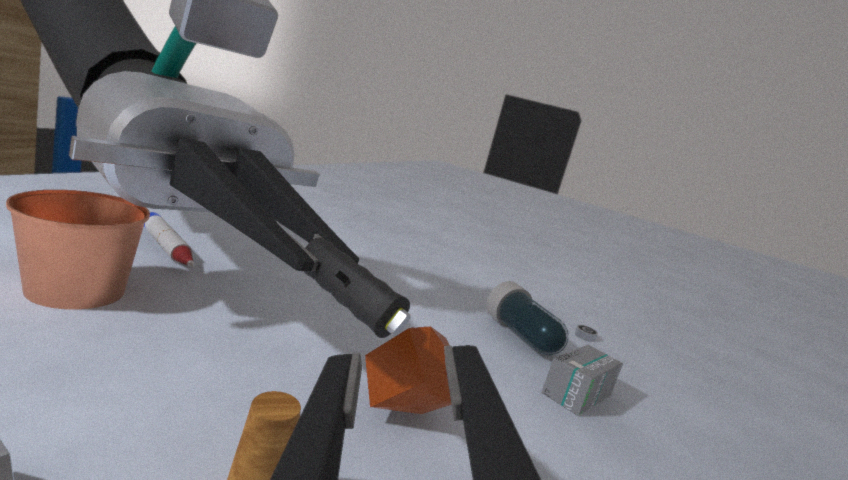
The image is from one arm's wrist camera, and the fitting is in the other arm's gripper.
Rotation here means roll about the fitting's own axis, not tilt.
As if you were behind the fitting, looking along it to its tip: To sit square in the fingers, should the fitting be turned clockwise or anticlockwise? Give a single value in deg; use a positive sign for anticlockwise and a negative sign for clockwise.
-32
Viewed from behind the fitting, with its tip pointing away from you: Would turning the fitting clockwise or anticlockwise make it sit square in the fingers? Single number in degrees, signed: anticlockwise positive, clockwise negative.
-32
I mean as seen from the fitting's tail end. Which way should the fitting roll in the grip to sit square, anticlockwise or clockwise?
Clockwise
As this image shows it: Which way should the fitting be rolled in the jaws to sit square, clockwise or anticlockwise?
Anticlockwise
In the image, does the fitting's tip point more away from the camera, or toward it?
Toward
